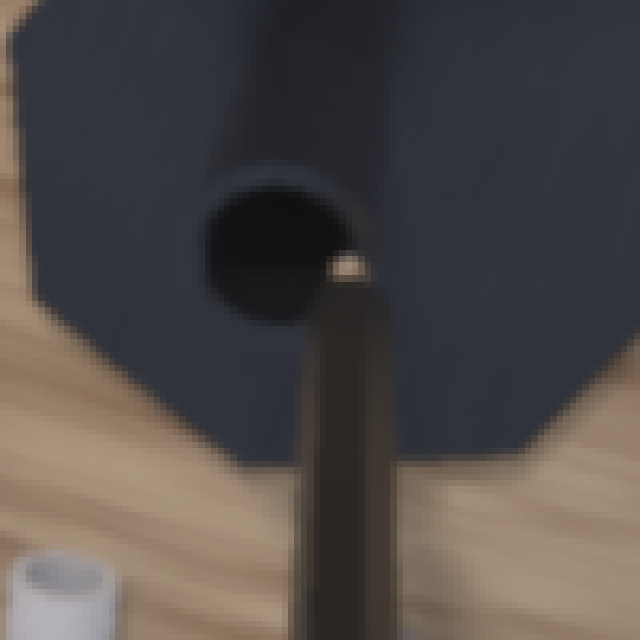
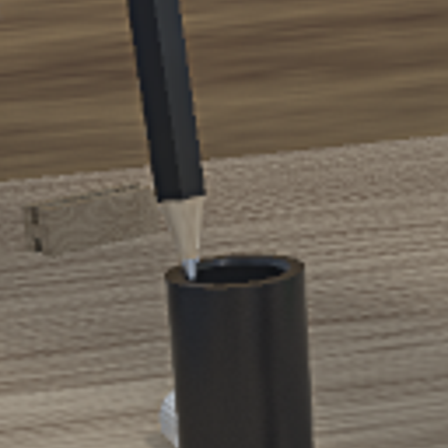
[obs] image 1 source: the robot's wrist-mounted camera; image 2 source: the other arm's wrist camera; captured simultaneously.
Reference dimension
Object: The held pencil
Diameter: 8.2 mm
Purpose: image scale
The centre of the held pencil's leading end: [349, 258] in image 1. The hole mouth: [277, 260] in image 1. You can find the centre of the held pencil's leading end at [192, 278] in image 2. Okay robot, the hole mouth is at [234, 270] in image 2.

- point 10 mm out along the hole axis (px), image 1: [269, 293]
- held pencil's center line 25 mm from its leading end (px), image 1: [348, 366]
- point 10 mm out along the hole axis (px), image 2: [230, 203]
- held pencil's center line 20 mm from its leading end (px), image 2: [172, 140]
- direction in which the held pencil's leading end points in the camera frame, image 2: [0.14, 0.94, 0.30]
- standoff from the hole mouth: 0.2 mm
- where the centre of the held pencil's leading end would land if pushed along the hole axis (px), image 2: [192, 279]
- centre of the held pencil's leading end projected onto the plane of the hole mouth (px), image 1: [350, 258]
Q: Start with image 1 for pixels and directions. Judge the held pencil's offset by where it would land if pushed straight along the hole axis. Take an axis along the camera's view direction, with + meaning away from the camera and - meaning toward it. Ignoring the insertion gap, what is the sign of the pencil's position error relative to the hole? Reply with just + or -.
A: -
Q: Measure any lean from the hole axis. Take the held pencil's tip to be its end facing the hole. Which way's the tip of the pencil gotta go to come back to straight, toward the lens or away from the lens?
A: Away
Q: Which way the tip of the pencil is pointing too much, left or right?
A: It points too much to the left.
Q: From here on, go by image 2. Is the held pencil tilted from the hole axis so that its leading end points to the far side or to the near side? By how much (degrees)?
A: 3.1° to the near side
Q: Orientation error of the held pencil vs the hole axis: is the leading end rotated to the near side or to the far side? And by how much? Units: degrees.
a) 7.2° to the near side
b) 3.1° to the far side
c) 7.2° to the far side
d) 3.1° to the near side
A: d
